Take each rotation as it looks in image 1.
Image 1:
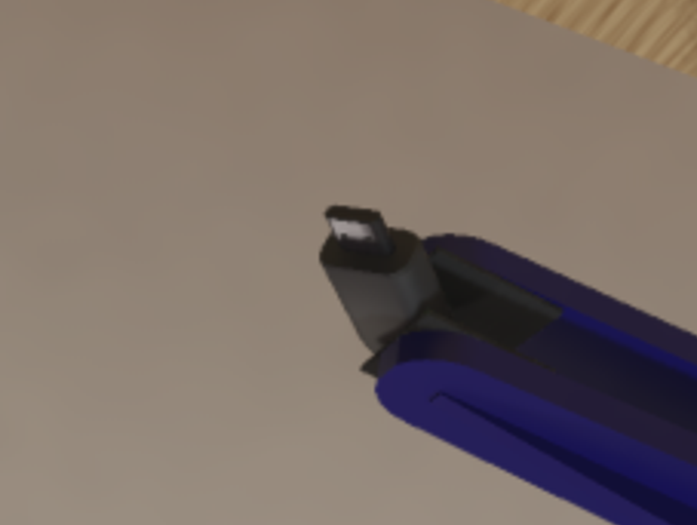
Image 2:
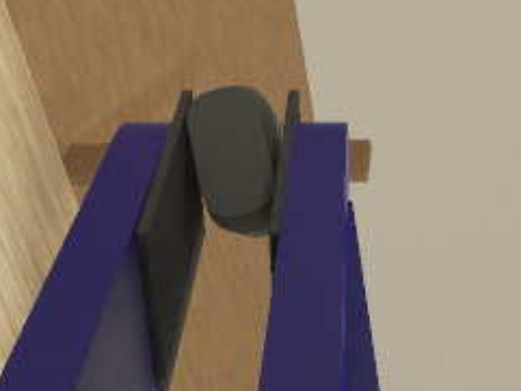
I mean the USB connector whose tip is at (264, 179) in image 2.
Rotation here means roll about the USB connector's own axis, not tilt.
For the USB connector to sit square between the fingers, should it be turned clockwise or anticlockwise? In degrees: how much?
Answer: 15° anticlockwise
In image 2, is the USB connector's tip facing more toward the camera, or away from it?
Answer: Away
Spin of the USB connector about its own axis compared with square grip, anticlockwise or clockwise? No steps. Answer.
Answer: Clockwise
